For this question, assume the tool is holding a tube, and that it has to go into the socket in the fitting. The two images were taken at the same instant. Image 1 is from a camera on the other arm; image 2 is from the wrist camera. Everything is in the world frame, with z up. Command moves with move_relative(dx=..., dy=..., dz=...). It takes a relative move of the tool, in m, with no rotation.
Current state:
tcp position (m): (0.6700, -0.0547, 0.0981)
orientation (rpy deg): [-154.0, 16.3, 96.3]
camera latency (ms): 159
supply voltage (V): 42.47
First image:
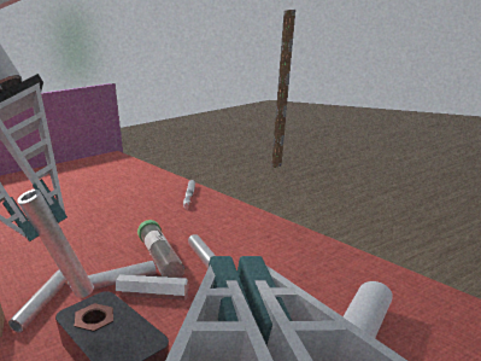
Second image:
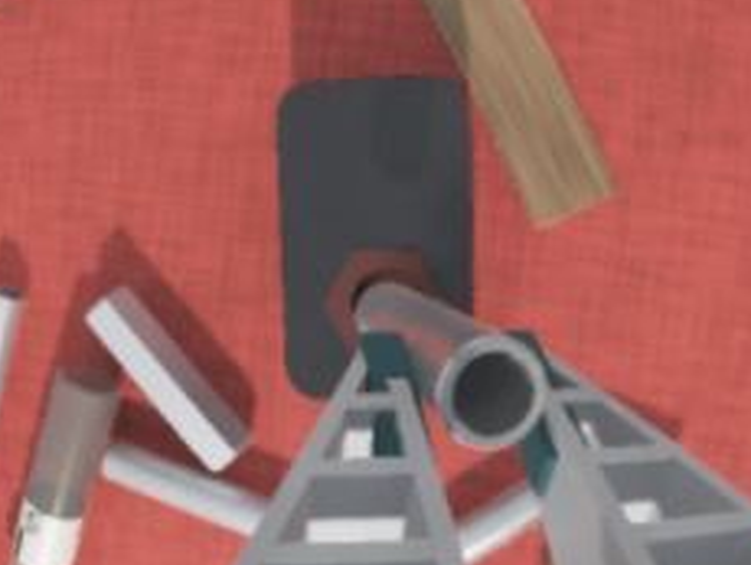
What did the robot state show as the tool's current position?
(0.6700, -0.0547, 0.0981)
